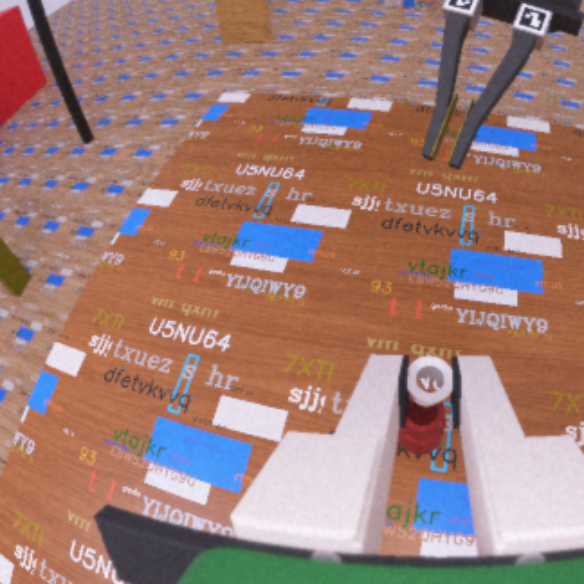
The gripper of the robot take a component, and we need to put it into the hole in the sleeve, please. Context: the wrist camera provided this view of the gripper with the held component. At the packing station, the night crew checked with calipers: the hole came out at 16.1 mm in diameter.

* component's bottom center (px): (426, 390)
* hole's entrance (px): (422, 409)
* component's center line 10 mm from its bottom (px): (428, 383)
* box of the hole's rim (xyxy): [405, 394, 438, 425]
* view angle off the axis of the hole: 20°

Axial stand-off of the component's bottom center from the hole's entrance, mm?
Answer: Hard to tell from this far: about 10 to 33 mm. A closer look would help.
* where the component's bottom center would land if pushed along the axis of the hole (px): (424, 407)
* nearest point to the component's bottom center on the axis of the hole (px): (424, 393)

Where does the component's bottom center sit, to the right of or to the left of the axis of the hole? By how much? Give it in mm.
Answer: 1 mm right

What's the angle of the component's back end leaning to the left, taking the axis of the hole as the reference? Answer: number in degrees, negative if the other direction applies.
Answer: -3

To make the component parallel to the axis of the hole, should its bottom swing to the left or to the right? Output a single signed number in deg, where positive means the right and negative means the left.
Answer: 3

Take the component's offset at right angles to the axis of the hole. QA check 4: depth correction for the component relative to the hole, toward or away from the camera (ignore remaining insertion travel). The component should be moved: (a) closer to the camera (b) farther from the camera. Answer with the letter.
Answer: a

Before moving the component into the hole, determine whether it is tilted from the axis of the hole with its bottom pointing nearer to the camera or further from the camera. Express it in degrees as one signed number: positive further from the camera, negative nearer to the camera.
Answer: 5
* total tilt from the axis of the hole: 6°
